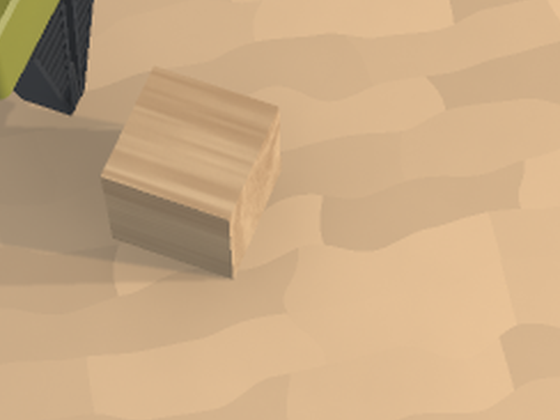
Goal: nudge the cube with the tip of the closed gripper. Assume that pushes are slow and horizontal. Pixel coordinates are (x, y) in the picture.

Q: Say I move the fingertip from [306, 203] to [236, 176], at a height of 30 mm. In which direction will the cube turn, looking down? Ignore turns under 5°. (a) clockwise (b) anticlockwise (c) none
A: c
